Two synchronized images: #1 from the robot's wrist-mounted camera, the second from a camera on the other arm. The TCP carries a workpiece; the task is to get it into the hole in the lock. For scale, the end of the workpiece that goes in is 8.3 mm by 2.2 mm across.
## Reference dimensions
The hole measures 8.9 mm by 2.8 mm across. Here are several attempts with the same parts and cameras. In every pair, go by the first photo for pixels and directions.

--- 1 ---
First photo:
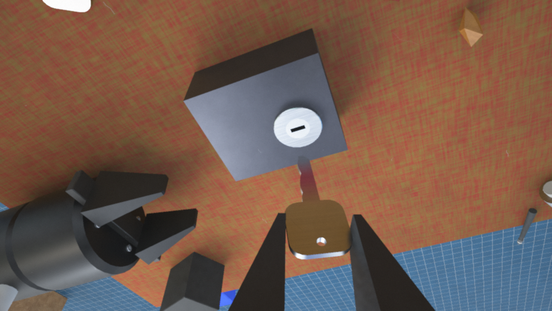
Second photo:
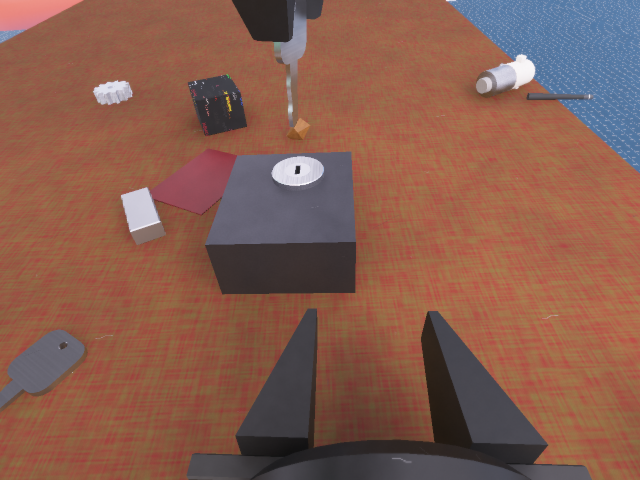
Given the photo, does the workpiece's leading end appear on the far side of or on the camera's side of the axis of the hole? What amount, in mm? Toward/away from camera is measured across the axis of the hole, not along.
0 mm
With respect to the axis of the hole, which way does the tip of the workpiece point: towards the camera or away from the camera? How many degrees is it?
Towards, 3.2 degrees
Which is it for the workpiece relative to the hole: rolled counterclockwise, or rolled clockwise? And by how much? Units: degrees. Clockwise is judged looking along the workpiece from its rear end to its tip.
Clockwise, 20.1 degrees
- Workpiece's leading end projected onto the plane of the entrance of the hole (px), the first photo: (297, 128)

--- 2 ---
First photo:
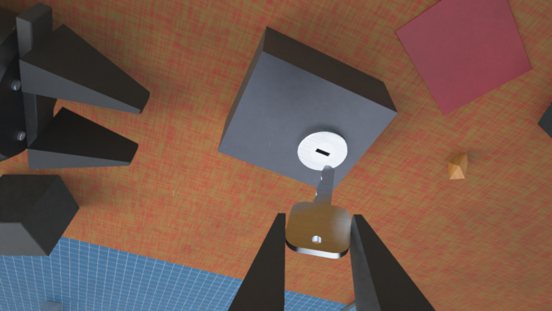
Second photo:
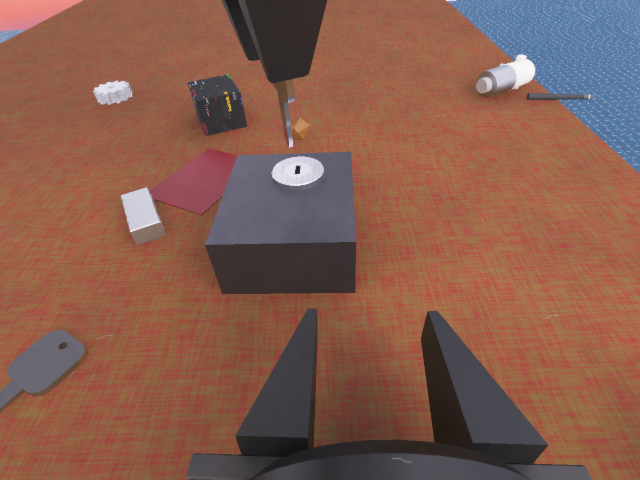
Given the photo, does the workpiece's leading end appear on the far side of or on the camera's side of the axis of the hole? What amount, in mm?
Camera's side, 2 mm
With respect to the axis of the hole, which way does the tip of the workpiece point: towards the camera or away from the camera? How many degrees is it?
Away, 6.2 degrees
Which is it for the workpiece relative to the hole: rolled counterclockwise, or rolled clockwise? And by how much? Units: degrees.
Counterclockwise, 25.4 degrees
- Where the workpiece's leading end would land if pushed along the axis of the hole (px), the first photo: (325, 149)

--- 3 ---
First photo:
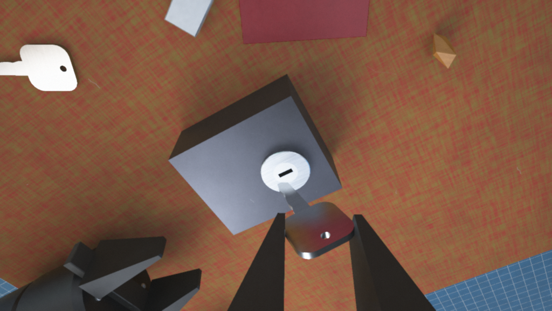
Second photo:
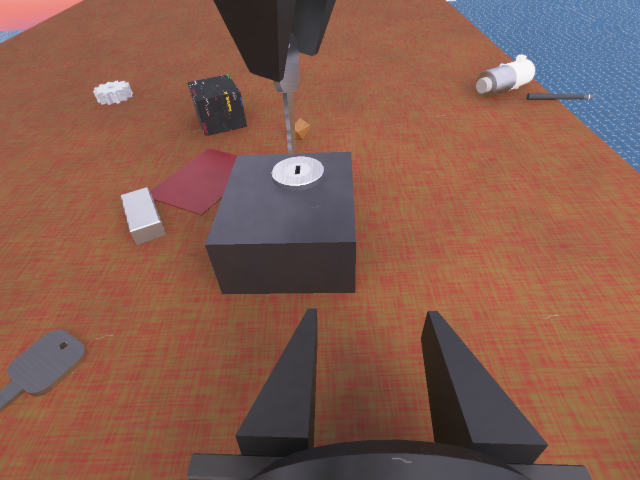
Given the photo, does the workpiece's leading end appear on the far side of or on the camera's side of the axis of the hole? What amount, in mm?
0 mm
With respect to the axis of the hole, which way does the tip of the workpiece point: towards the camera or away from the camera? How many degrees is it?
Away, 9.1 degrees
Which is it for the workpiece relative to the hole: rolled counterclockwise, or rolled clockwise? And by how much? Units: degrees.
Clockwise, 15.0 degrees
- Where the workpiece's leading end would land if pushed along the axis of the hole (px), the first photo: (278, 173)

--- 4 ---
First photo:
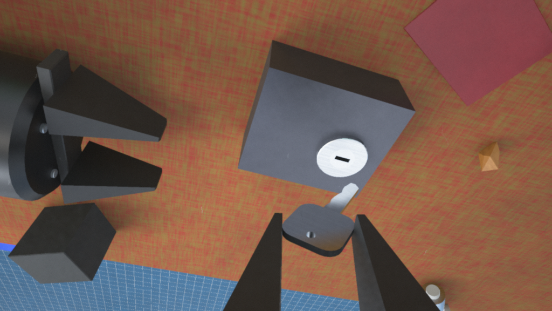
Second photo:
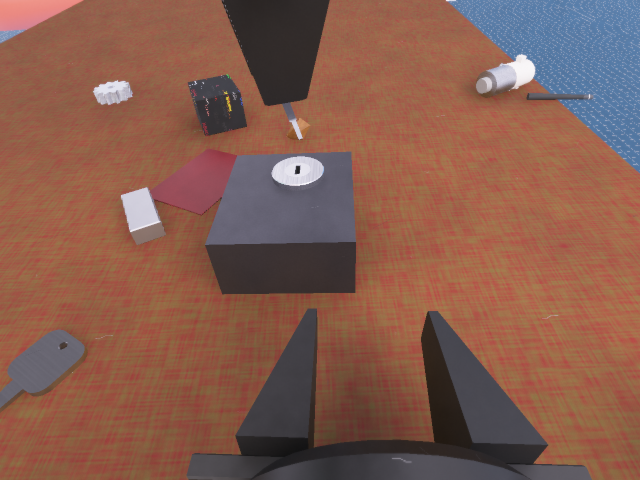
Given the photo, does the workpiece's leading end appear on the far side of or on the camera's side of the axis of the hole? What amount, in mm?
Far side, 5 mm
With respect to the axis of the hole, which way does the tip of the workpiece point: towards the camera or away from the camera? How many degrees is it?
Away, 23.6 degrees
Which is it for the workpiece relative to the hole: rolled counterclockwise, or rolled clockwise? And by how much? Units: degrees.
Counterclockwise, 17.8 degrees
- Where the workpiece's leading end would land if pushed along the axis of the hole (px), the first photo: (348, 164)

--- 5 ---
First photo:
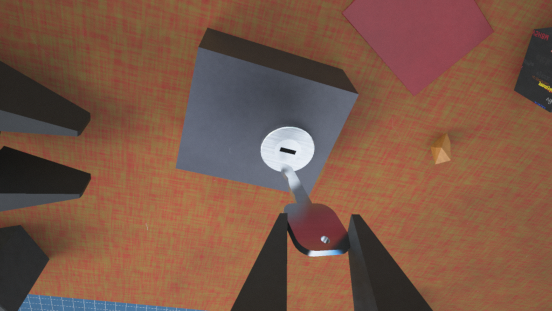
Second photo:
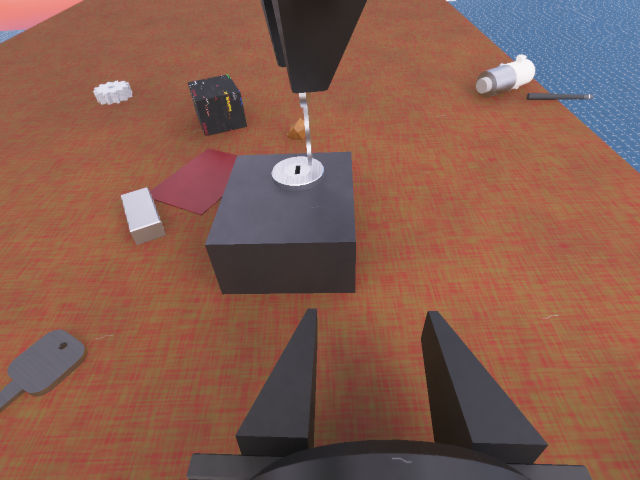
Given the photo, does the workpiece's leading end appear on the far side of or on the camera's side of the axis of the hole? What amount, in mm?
Far side, 6 mm
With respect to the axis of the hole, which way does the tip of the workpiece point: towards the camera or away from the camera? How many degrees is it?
Towards, 5.9 degrees
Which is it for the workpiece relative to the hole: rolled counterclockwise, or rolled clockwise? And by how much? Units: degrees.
Clockwise, 0.4 degrees
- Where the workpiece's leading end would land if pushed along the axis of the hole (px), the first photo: (282, 161)

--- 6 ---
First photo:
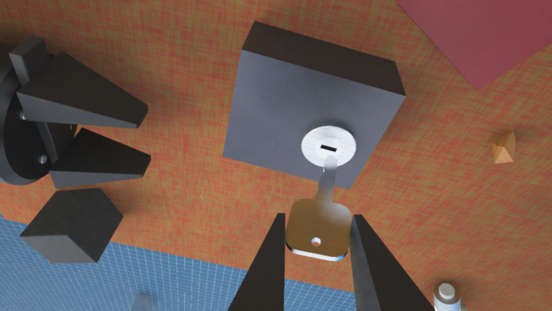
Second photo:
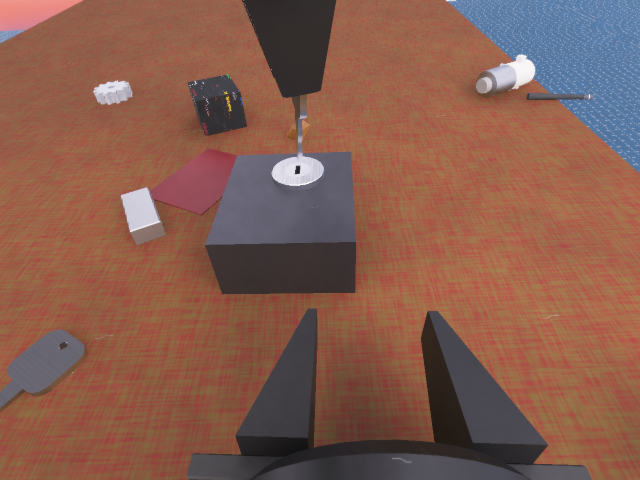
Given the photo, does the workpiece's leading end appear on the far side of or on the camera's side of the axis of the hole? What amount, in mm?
Far side, 2 mm
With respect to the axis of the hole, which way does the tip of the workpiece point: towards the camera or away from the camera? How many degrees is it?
Towards, 2.3 degrees
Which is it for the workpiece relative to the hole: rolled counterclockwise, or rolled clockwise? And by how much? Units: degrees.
Counterclockwise, 14.7 degrees
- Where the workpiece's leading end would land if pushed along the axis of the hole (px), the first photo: (330, 150)
